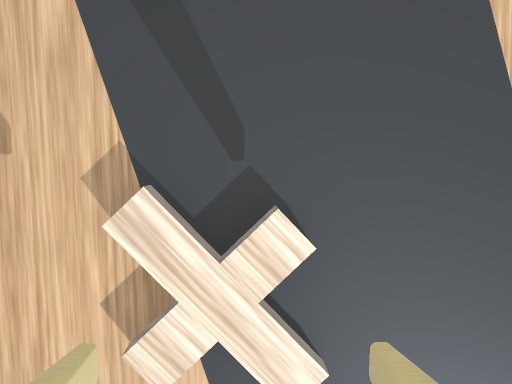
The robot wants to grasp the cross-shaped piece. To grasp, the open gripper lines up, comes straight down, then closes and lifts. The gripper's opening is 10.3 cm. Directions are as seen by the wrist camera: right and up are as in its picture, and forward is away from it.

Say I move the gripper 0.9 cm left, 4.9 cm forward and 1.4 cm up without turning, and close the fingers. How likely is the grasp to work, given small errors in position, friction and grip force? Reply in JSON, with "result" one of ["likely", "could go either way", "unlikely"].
{"result": "likely"}
